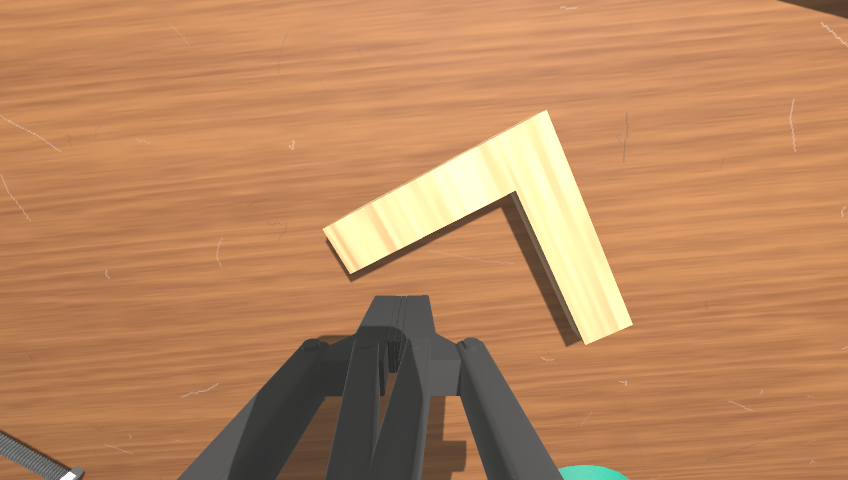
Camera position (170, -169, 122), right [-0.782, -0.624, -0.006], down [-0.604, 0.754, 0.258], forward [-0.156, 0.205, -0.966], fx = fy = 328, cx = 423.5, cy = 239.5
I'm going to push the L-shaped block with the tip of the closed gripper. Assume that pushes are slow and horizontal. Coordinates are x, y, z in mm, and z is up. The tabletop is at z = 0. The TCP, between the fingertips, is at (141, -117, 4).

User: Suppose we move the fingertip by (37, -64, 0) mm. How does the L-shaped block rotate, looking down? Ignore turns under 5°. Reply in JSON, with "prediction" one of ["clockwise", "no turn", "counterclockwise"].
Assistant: {"prediction": "clockwise"}

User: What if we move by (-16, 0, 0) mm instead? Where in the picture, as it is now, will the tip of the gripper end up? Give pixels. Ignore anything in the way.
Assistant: (433, 331)

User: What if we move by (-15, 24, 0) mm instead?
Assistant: (396, 371)
